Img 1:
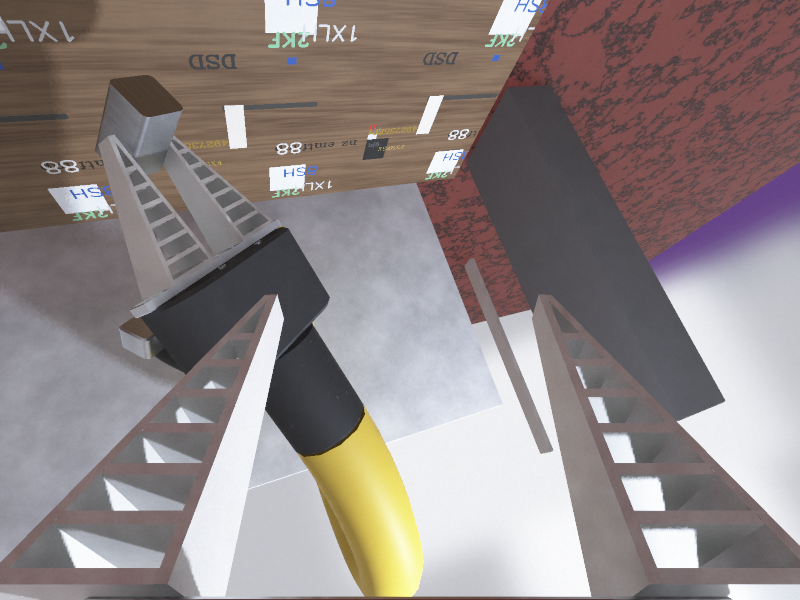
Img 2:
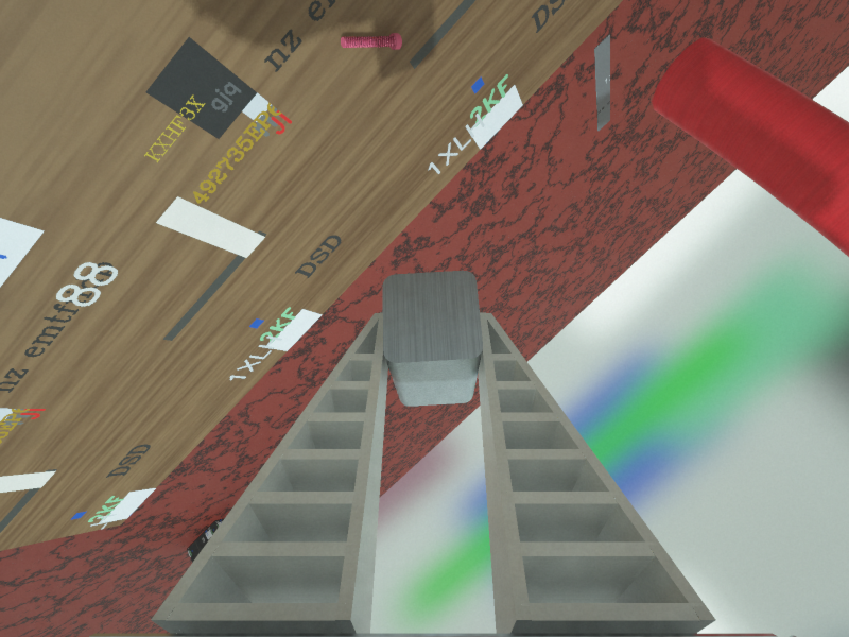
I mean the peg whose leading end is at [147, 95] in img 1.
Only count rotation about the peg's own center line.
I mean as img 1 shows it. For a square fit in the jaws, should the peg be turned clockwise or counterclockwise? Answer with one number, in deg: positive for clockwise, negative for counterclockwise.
-3

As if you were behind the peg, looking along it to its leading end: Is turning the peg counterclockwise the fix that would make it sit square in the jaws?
no

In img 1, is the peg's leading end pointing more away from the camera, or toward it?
toward

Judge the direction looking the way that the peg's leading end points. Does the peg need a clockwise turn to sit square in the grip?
yes
